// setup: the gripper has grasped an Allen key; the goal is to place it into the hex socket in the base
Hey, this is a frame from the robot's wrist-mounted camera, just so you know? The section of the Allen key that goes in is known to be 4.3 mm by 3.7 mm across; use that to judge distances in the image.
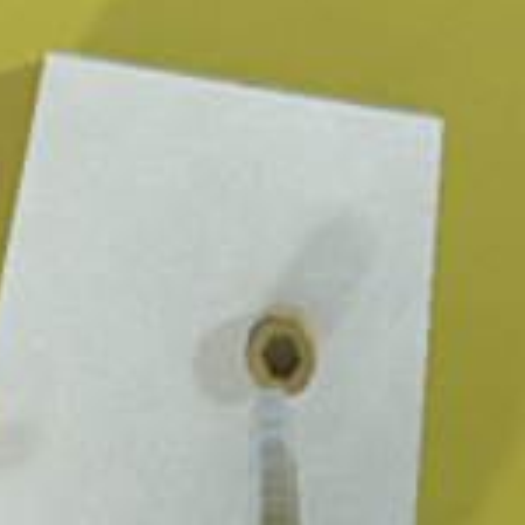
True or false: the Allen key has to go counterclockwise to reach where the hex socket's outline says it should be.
False.

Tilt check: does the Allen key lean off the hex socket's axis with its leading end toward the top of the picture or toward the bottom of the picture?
Up

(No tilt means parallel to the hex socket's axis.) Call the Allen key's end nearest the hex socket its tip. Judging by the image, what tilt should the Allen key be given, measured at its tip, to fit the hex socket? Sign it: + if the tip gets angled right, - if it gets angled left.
3°

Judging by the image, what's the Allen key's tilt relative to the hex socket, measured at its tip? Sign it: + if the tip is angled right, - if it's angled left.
-3°

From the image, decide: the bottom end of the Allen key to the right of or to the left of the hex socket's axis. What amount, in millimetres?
0.0 mm

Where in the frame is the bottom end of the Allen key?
[271, 409]

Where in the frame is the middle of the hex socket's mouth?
[280, 357]

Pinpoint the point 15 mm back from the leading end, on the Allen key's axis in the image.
[273, 491]

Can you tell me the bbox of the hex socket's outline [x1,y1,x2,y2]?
[261, 333, 300, 380]

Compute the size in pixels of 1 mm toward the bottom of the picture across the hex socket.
10.8

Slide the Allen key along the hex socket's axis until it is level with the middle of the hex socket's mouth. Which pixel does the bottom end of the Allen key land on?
[281, 355]
